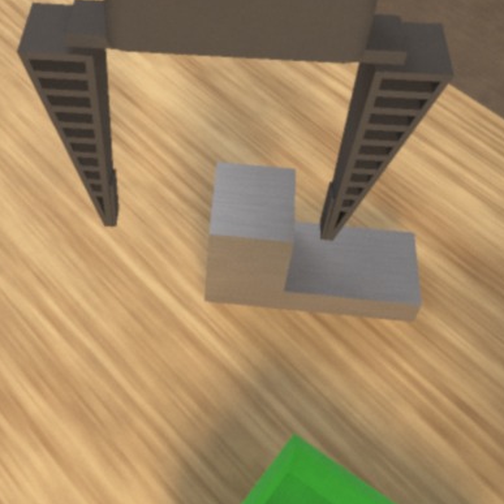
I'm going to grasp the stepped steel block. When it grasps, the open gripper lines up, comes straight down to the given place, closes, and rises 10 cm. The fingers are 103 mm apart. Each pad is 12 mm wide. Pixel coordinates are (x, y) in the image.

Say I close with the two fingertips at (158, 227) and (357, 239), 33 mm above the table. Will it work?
Yes
